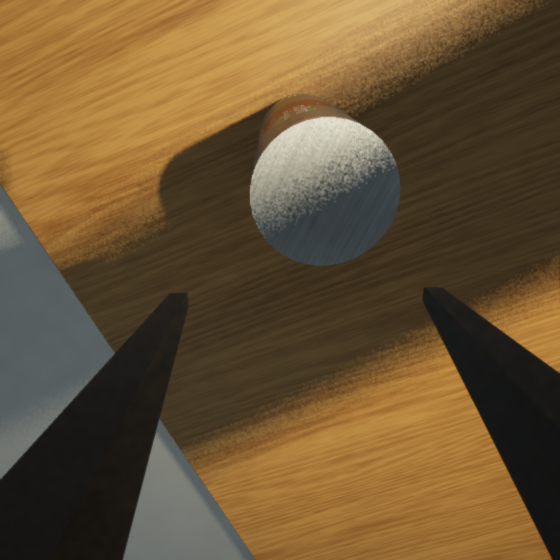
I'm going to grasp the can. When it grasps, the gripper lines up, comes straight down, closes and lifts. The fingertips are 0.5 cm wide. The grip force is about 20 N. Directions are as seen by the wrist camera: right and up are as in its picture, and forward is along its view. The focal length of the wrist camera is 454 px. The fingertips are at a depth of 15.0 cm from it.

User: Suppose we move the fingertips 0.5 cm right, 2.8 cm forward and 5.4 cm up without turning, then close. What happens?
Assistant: It's held firmly, and lifts cleanly.

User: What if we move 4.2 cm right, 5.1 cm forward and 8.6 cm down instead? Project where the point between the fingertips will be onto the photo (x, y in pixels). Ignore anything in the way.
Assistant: (394, 486)

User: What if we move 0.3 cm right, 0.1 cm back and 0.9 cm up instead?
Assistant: (313, 268)
